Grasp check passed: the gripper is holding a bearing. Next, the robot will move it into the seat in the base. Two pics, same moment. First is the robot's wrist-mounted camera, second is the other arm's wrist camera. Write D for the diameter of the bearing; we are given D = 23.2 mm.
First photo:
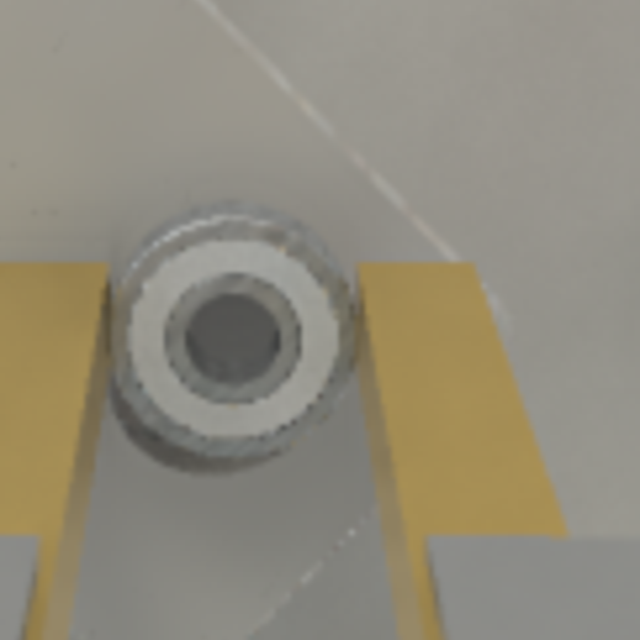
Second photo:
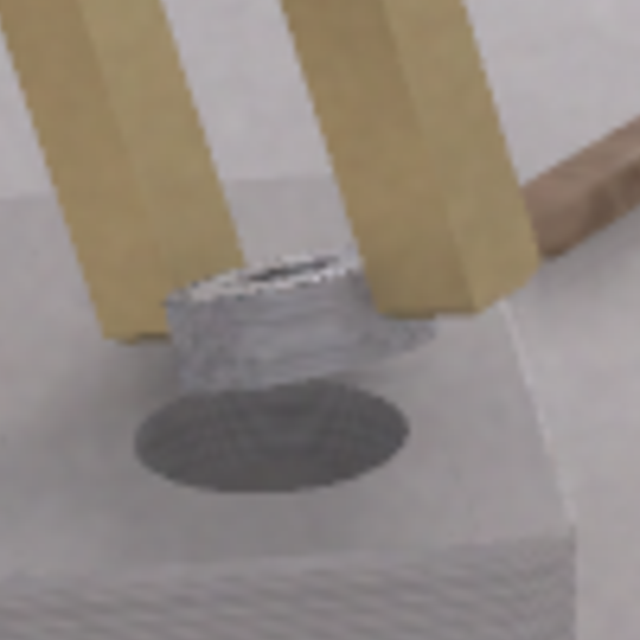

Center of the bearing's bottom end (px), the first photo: [232, 317]
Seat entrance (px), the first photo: [224, 363]
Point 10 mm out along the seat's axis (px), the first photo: [254, 399]
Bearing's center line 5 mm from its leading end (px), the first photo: [232, 330]
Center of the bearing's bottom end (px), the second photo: [310, 359]
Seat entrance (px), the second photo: [270, 434]
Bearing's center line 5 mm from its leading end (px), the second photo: [298, 304]
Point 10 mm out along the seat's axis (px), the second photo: [264, 329]
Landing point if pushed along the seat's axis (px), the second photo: [313, 407]
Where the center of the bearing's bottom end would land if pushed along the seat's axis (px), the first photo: [219, 302]
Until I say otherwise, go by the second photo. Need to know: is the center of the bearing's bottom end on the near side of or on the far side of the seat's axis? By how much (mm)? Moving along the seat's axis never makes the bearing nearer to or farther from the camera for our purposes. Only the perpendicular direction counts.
5 mm to the far side
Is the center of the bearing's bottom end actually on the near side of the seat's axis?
No
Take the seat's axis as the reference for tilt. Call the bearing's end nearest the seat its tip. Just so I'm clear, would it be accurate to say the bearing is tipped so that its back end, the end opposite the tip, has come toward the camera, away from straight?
No
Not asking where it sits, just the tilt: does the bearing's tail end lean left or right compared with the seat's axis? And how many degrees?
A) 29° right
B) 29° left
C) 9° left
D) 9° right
C
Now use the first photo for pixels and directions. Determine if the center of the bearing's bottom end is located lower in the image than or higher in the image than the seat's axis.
Higher
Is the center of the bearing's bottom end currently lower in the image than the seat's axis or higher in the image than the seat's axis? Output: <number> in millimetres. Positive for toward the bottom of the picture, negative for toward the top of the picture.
-7
